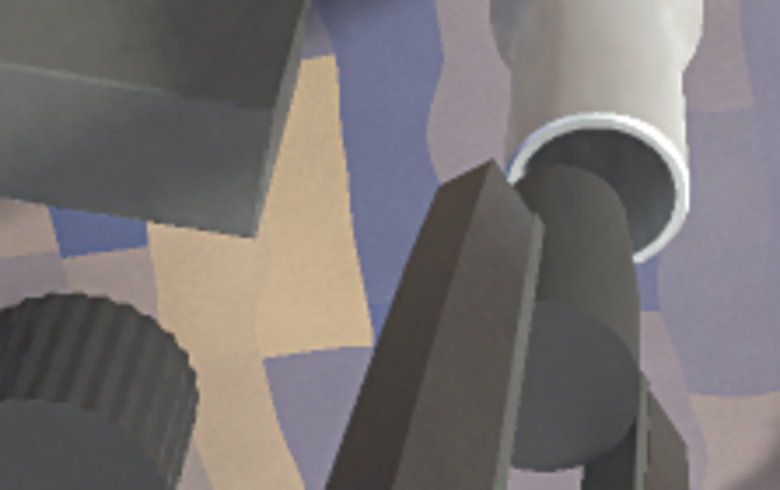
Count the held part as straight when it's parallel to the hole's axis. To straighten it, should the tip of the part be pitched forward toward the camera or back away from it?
The tip should be pitched forward toward the camera.
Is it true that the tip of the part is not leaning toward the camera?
Yes
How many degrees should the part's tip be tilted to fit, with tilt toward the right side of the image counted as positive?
-3°
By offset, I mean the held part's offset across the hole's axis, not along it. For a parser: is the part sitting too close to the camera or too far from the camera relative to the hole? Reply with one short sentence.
It is too close to the camera.
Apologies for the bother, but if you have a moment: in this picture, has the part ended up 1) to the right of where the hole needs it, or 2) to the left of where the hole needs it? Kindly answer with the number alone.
2
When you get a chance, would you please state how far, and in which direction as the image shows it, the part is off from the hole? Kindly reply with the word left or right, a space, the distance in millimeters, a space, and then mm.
left 3.3 mm
